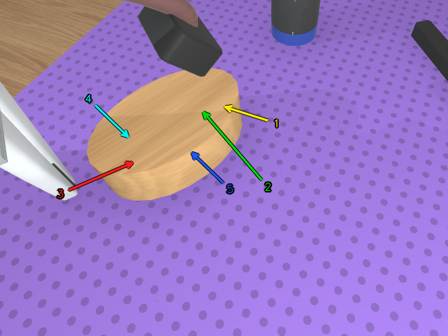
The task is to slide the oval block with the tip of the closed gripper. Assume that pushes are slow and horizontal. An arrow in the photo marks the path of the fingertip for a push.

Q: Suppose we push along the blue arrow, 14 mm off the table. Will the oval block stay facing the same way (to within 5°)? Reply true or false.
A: true
